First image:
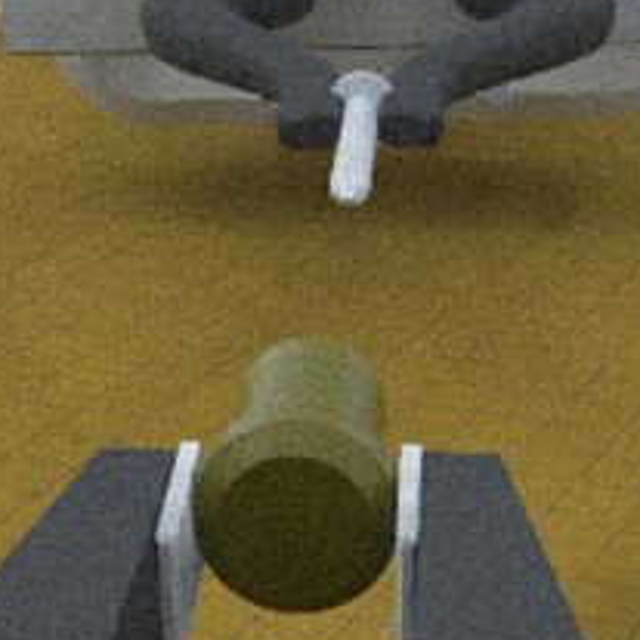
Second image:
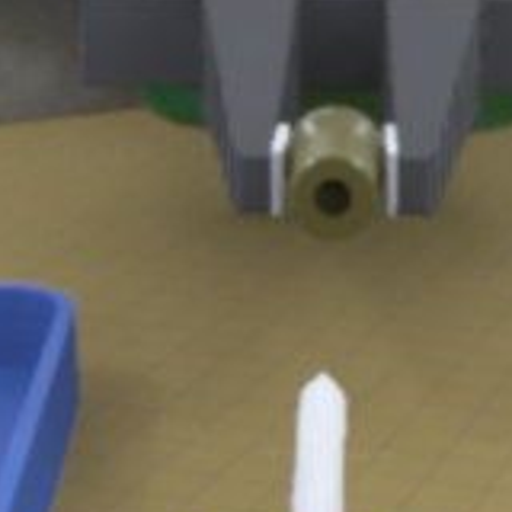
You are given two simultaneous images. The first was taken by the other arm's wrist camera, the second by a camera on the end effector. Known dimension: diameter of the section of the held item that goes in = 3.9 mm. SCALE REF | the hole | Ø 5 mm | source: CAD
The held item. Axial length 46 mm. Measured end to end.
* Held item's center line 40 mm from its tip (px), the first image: (361, 119)
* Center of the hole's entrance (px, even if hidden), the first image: (313, 406)
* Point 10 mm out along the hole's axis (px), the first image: (319, 362)
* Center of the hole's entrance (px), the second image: (333, 198)
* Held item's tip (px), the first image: (347, 200)
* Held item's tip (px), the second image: (323, 376)

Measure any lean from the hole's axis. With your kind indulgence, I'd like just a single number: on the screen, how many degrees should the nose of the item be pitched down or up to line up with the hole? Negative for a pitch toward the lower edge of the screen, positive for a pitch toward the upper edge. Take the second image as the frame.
-3°

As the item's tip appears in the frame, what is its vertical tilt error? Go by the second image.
Tip tilted up
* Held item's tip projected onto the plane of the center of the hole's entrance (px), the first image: (314, 421)
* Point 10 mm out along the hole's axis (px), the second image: (332, 218)
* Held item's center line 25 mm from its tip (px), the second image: (317, 496)

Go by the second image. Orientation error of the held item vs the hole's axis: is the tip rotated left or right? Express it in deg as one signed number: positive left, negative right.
0

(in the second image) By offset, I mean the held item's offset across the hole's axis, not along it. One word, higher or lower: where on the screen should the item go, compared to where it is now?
higher

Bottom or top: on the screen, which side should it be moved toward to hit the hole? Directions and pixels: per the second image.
top
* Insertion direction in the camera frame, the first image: [0.02, 0.46, -0.89]
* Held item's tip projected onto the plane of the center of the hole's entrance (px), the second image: (332, 208)
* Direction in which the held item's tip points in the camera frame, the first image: [0.03, 0.42, -0.91]

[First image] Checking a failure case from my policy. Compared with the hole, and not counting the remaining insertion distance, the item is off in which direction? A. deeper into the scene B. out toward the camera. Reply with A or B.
A
